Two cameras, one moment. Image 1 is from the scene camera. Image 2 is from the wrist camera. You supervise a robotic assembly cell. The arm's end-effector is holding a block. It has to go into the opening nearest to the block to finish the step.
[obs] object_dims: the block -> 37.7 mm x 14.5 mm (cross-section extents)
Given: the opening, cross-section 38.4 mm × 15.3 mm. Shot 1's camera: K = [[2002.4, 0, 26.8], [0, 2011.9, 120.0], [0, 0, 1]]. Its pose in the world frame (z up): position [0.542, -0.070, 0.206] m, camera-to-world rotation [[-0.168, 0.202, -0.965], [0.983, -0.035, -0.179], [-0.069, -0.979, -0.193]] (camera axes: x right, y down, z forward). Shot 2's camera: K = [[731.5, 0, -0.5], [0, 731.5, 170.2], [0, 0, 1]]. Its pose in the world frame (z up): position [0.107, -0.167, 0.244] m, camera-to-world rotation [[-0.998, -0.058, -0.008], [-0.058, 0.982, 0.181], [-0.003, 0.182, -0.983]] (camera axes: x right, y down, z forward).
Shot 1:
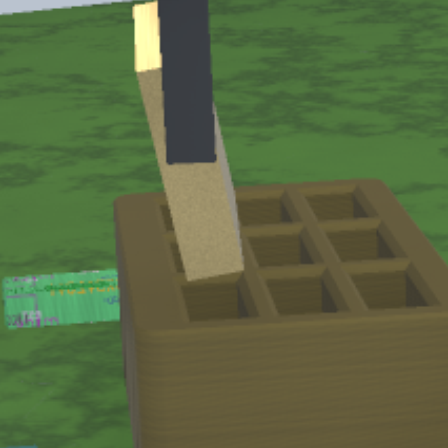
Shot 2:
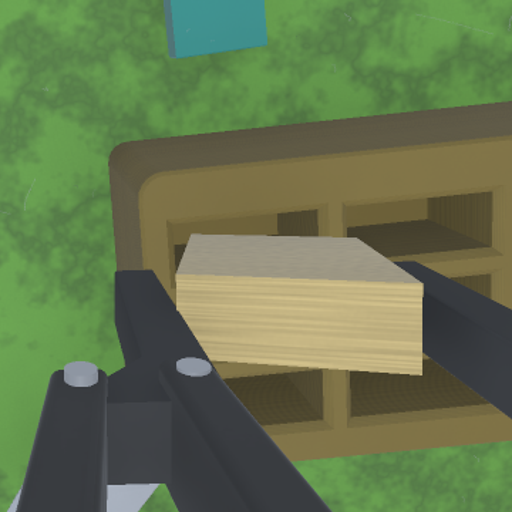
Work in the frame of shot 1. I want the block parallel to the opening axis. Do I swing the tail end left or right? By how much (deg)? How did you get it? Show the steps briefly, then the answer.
Tip at (211, 236)
20 mm back along its center line: (196, 171)
If it were straight, that would be at (207, 161)
The difference has a component of 11.9 px left
At about 3.91 px/mm, that's 11.9 / 3.91 = 3.0 mm
Its tail end leans asin(3.0 / 20) = 9° that way, so its tip points right
So: 9° right
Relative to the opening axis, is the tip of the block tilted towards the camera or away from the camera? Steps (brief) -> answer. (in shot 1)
If it were straight, the block would be seen about 75° from end-on
It's seen about 59° from end-on
Its tail end leans 75 - 59 = 16° towards the camera, so its tip points away from the camera
So: away
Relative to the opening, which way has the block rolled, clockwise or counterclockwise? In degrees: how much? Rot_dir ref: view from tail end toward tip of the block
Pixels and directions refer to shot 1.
4° clockwise
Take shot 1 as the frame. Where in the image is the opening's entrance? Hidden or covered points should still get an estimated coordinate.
(214, 296)
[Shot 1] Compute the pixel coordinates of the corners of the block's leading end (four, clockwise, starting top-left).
(181, 205), (234, 194), (244, 270), (187, 281)
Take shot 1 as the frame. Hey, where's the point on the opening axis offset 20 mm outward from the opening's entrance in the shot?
(210, 221)
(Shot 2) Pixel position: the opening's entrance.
(248, 246)
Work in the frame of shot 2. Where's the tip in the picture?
(271, 265)
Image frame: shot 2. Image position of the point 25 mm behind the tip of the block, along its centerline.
(278, 284)
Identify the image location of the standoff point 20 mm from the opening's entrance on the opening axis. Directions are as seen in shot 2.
(276, 270)
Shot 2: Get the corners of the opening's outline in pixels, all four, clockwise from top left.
(174, 226), (320, 210), (322, 266), (177, 281)
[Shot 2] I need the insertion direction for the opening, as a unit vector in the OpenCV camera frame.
[0.00, -0.18, 0.98]
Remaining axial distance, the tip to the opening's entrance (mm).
15.9 mm
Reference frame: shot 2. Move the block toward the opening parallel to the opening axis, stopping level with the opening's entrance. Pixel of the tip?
(249, 247)
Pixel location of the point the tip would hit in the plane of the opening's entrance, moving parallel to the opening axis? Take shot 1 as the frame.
(215, 295)
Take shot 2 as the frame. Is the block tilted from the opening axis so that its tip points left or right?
right
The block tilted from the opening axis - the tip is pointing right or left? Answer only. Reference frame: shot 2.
right
